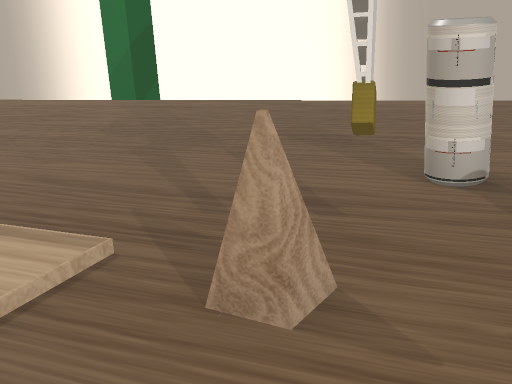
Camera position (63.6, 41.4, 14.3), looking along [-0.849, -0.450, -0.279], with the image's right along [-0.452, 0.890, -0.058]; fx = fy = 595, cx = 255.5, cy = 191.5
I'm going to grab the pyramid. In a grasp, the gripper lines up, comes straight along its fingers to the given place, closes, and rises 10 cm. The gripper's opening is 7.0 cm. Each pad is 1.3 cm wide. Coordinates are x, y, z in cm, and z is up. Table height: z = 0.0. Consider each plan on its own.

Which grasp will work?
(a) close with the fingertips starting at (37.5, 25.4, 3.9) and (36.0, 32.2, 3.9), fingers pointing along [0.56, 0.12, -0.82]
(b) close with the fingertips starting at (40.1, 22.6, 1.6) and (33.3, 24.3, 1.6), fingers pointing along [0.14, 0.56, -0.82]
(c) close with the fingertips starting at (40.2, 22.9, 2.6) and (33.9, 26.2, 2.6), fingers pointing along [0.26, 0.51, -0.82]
(a)

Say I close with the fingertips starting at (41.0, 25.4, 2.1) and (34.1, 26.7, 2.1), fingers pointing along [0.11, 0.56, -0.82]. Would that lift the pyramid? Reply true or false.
false

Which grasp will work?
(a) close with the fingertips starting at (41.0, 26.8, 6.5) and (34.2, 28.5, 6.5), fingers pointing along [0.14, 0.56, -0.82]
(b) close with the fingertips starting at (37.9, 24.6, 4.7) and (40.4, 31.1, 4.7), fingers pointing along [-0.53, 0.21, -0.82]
(a)

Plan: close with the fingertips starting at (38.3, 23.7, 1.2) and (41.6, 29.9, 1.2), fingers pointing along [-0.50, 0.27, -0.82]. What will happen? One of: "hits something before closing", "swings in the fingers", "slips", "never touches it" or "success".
slips

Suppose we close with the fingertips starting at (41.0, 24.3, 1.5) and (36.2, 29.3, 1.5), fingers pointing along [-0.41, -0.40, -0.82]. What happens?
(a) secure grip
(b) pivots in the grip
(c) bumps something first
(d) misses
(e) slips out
c

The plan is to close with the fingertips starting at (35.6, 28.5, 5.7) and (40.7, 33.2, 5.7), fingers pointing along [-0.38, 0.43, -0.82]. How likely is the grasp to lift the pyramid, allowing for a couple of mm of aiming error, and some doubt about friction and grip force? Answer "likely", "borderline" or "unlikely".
borderline

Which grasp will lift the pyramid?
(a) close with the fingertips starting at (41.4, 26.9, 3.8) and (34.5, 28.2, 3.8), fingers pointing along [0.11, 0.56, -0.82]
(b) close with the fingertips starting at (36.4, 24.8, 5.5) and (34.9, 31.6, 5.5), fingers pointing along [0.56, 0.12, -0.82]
(a)
